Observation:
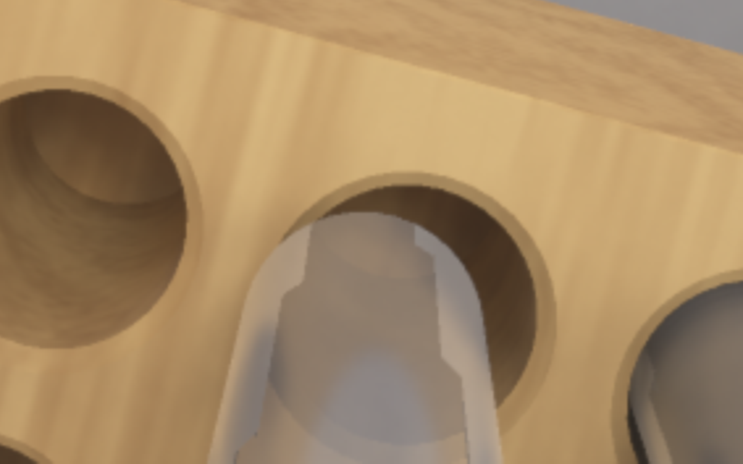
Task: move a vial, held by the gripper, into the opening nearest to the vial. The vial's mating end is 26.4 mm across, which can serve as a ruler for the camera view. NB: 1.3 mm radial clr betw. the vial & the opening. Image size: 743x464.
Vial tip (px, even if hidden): [362, 329]
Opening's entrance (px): [407, 320]
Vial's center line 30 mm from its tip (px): [357, 445]
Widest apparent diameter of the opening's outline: 263 px
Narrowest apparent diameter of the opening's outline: 260 px
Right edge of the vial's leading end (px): [470, 330]
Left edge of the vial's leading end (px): [254, 328]
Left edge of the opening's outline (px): [275, 319]
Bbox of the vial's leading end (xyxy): [254, 222, 470, 437]
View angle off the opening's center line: 20°
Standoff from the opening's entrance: 1.4 mm
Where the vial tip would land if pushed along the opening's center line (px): [362, 325]
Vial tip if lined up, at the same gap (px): [407, 325]
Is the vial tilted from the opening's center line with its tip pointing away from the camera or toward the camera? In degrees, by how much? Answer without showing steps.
0°
